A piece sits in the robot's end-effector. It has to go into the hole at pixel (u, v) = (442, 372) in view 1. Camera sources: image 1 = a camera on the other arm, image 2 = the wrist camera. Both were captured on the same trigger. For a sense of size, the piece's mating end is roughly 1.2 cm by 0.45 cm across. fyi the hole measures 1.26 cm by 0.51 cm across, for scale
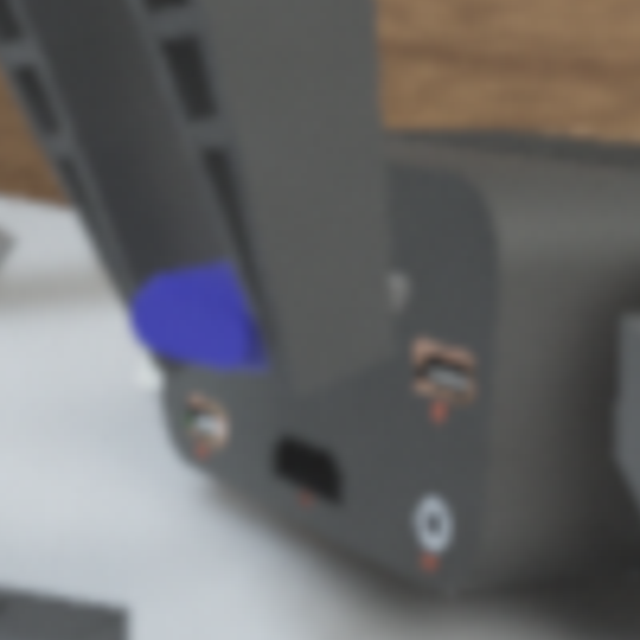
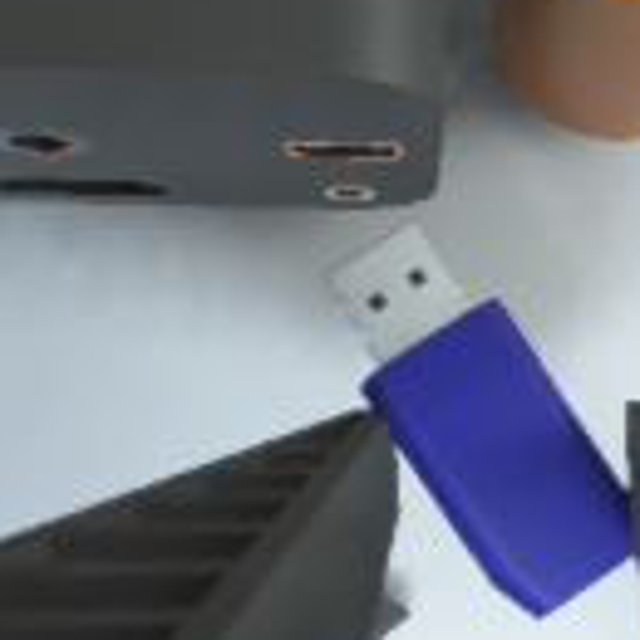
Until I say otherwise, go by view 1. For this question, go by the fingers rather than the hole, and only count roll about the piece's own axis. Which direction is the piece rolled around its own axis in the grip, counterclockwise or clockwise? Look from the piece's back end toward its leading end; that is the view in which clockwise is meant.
Clockwise
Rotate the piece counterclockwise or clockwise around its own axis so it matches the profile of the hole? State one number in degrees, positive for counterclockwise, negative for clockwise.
6.5
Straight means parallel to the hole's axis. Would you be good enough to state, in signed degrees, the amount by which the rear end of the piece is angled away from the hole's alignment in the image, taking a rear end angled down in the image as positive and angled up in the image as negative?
+6.3°
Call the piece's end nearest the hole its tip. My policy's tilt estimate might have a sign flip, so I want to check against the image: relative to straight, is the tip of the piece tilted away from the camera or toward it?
The tip is tilted away from the camera.
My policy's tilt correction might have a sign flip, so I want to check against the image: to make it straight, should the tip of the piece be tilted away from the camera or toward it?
The tip should be tilted toward the camera.
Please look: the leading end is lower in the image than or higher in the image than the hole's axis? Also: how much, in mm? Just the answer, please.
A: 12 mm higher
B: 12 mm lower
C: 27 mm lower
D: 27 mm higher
A
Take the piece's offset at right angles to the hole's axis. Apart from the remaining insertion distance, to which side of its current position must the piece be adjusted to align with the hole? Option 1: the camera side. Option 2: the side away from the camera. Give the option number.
2
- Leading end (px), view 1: [364, 284]
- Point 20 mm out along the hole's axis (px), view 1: [315, 380]
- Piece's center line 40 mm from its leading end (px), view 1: [210, 324]
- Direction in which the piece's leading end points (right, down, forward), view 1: [0.47, -0.19, 0.86]
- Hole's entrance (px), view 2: [343, 150]
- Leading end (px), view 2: [367, 252]
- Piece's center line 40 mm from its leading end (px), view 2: [565, 546]
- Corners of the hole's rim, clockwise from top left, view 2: [289, 142], [396, 145], [396, 156], [292, 154]
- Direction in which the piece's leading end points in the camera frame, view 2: [-0.55, -0.83, -0.04]
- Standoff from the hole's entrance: 15 mm
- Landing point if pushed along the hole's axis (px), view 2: [367, 119]
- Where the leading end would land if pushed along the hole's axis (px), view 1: [461, 281]
